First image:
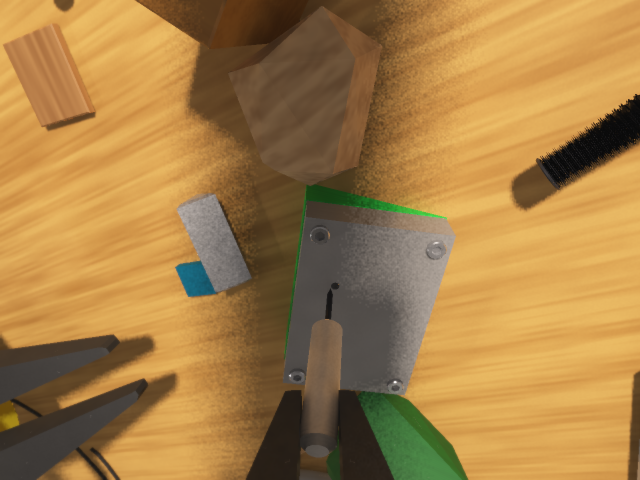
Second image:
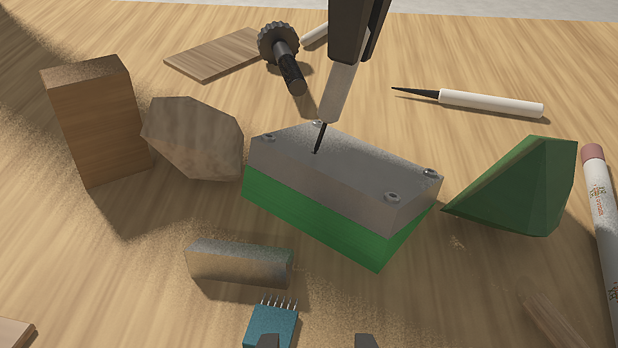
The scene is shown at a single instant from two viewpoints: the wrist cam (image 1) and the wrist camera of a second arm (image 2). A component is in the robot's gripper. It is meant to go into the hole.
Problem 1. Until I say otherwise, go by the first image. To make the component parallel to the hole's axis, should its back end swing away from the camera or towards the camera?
towards
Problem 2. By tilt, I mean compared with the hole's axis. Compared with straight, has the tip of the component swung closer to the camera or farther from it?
closer
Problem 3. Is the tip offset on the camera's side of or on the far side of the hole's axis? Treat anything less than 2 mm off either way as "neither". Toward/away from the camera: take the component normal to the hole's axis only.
neither
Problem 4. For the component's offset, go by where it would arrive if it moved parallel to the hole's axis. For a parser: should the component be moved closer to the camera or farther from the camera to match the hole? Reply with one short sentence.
It should be moved closer to the camera.
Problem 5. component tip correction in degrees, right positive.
-5
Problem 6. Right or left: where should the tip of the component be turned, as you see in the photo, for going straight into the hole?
left
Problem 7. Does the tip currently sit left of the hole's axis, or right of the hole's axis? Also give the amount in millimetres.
left, 1.7 mm
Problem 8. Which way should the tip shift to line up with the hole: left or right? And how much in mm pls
right, 1.7 mm
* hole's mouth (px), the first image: x=335, y=286
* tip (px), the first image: x=330, y=288
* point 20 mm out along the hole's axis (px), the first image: x=337, y=321
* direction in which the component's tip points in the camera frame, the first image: [0.07, -0.59, 0.80]
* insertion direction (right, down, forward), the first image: [0.00, -0.47, 0.88]
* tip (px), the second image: x=314, y=154
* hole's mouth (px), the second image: x=314, y=152
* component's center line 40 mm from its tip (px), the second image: x=342, y=72
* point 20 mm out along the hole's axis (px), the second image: x=323, y=111
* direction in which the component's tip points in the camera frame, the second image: [-0.29, 0.80, 0.53]
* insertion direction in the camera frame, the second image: [-0.20, 0.88, 0.43]
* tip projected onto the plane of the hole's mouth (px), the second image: x=314, y=154
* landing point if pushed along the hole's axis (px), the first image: x=330, y=288
